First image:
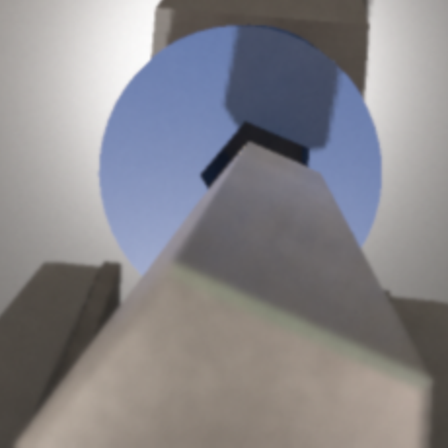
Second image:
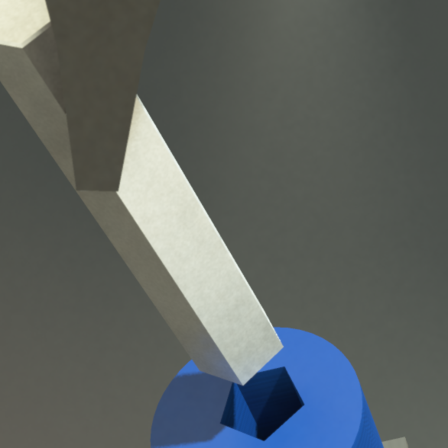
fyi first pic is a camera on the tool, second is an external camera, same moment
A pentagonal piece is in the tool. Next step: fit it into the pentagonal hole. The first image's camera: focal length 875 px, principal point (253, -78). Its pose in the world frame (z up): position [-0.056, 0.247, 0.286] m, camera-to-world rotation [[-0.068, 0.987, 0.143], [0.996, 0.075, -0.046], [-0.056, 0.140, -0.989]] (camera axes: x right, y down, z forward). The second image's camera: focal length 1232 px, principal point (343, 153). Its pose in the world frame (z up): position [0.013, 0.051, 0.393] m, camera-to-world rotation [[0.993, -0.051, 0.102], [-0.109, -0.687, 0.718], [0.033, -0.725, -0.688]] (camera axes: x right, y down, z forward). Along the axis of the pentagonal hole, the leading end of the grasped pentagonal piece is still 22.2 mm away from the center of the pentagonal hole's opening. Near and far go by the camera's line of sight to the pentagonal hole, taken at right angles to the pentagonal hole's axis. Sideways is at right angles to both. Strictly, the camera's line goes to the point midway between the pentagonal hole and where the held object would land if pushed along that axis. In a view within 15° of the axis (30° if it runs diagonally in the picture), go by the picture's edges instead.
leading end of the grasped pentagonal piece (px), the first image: (264, 208)
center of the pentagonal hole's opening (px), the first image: (258, 180)
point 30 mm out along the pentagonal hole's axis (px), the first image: (253, 211)
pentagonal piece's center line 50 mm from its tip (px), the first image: (257, 260)
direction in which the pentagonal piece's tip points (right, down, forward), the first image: [0.03, 0.19, 0.98]
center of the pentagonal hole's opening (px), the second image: (261, 402)
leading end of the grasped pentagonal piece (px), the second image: (241, 348)
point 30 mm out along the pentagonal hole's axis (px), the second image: (229, 336)
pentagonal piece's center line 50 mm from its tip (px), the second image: (164, 226)
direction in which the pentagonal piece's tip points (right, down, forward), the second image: [0.30, 0.67, 0.68]
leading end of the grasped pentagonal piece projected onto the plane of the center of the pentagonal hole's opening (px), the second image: (264, 396)
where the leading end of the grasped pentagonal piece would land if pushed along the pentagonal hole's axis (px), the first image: (266, 185)

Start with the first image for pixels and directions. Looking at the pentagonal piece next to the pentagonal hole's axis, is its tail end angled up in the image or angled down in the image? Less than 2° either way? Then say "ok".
up

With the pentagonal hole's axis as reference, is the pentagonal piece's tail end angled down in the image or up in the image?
up

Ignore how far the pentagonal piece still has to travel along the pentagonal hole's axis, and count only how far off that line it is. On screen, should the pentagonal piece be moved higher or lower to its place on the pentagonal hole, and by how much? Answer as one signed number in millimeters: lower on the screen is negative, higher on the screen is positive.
+1 mm

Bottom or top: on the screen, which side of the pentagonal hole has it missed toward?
bottom

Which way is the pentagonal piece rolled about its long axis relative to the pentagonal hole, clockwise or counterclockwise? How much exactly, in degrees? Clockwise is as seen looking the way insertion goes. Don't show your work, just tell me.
0°

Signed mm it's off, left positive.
-2 mm

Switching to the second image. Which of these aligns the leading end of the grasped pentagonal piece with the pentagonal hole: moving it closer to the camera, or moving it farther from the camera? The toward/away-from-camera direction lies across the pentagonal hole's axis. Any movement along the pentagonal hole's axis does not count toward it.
closer

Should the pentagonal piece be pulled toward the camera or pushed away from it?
pulled
